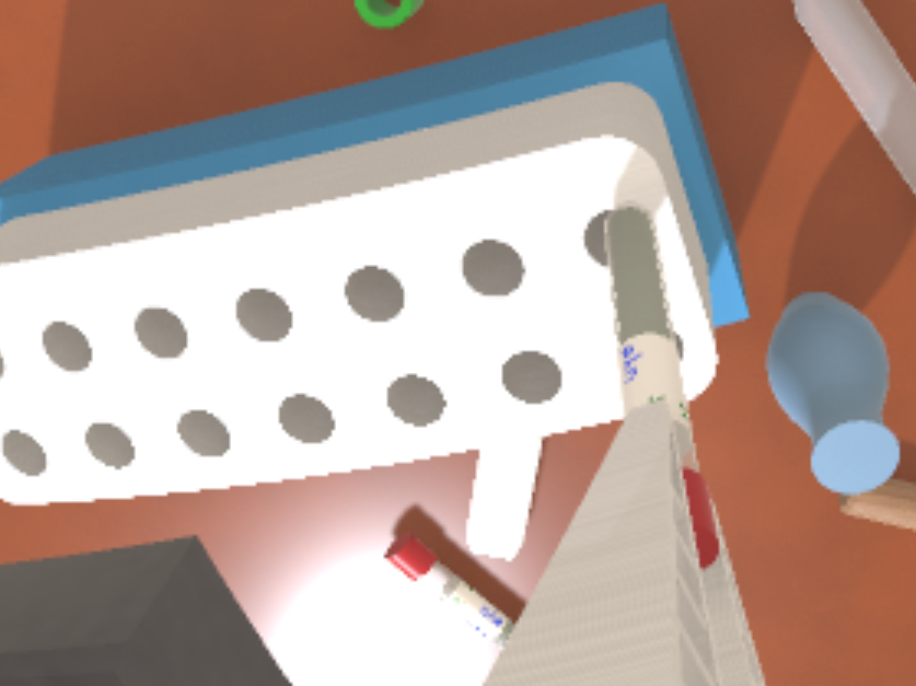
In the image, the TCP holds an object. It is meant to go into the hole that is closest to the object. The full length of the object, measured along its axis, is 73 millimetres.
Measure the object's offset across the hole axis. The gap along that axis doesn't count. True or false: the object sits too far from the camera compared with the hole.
False
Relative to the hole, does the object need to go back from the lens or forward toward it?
Back from the lens, 4.3 mm.
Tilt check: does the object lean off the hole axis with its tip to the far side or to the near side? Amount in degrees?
Near side, 12 deg
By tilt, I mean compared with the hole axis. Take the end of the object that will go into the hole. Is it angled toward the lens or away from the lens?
Toward the lens
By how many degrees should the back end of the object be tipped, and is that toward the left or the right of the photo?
6°, toward the left.
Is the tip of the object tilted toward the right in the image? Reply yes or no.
no
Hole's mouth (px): (616, 239)
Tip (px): (629, 221)
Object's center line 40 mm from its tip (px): (650, 374)
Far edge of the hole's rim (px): (613, 268)
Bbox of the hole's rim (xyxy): [583, 209, 648, 268]
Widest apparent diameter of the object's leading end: 46 px
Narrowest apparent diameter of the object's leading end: 38 px
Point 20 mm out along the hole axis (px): (611, 285)
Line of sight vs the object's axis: 33 deg
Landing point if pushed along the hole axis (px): (629, 216)
